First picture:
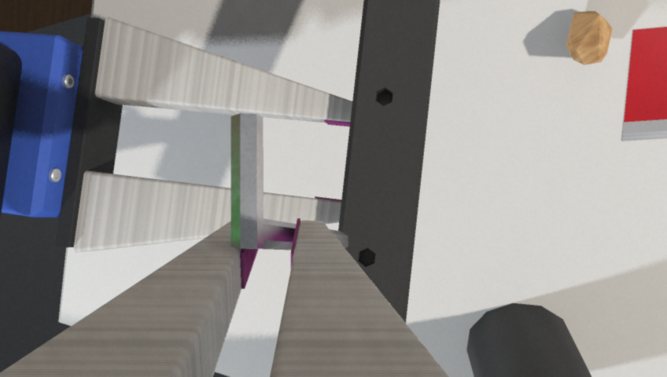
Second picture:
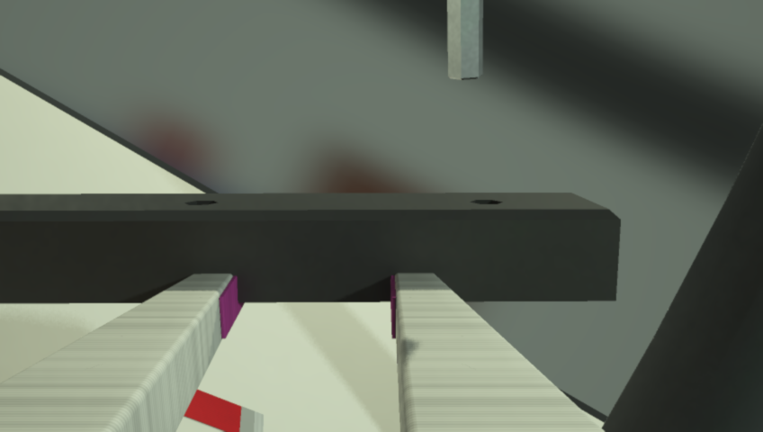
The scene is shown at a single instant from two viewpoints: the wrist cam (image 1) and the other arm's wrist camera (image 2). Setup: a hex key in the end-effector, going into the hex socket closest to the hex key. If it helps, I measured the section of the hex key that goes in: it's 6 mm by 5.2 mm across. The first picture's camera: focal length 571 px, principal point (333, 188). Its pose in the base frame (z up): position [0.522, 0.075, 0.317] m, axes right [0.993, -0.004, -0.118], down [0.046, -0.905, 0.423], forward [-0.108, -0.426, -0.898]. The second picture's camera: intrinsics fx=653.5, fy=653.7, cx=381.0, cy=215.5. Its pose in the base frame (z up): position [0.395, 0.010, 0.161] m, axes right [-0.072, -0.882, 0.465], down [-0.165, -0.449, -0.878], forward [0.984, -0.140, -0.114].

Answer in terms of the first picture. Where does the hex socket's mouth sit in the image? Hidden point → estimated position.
(366, 257)
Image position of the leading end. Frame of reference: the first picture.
(339, 241)
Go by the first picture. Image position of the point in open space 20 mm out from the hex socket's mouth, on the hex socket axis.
(363, 262)
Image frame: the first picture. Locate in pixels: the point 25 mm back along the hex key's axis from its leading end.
(311, 238)
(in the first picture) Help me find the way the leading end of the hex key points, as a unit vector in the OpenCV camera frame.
[0.28, 0.12, 0.95]
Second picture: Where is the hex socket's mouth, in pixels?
(486, 202)
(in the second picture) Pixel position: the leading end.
(465, 77)
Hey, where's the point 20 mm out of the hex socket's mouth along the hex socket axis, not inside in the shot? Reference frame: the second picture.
(489, 92)
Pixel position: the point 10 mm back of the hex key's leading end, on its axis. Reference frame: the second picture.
(465, 15)
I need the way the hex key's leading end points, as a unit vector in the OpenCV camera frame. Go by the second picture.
[0.05, 0.94, 0.35]
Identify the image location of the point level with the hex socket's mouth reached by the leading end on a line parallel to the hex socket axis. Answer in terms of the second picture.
(462, 208)
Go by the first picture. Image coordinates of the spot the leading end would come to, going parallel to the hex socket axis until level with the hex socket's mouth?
(346, 238)
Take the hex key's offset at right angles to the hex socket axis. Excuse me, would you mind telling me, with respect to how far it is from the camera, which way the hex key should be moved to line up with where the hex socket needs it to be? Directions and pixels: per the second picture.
Farther from the camera
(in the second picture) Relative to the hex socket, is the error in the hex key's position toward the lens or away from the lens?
Toward the lens
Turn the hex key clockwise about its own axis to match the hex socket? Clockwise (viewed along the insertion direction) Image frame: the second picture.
Yes
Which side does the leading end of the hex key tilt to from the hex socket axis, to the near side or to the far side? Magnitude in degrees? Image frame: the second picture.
11.1° to the far side
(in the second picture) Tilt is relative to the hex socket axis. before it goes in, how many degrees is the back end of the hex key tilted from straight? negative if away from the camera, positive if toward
+11.1°
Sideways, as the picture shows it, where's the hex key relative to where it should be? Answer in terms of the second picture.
Too far left
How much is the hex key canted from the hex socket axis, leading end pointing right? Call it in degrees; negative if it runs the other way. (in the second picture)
+1.1
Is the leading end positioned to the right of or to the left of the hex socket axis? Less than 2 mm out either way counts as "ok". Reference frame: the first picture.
Left
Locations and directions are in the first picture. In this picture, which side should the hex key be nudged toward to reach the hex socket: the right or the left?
It should be nudged toward the right.
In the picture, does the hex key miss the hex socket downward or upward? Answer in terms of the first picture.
It misses upward in the picture.
